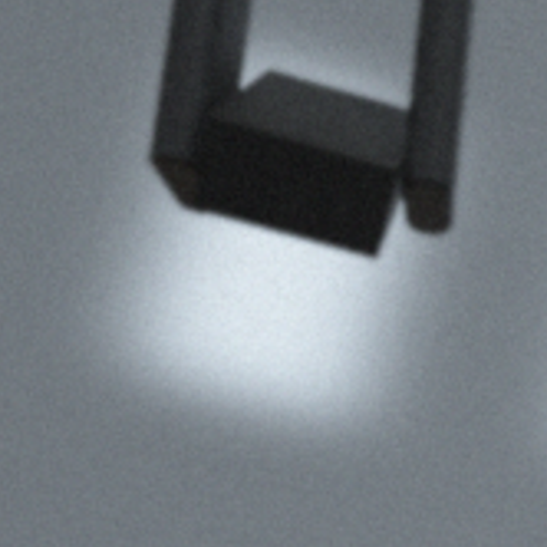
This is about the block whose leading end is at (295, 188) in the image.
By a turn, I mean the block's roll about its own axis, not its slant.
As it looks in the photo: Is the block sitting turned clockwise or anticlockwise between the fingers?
Clockwise
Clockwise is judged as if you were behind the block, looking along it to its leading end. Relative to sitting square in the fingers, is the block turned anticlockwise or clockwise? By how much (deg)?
Anticlockwise, 11°
